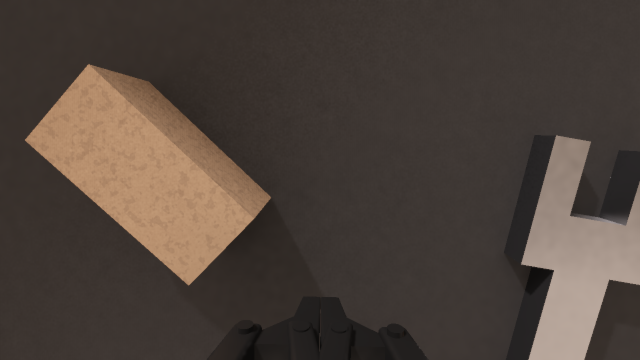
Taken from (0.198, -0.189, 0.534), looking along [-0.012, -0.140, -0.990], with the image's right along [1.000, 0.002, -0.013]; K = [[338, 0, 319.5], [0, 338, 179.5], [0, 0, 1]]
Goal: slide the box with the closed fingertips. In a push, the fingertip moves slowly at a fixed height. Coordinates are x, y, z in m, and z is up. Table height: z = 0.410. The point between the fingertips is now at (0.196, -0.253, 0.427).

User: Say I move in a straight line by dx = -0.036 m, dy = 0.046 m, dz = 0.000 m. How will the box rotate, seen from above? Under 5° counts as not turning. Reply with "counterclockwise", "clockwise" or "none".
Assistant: counterclockwise

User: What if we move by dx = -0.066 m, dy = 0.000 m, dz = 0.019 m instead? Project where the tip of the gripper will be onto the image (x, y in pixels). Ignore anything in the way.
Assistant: (89, 359)

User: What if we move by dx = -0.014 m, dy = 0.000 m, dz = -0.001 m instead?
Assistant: (280, 321)

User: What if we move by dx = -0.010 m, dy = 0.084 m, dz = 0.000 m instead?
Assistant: (288, 68)
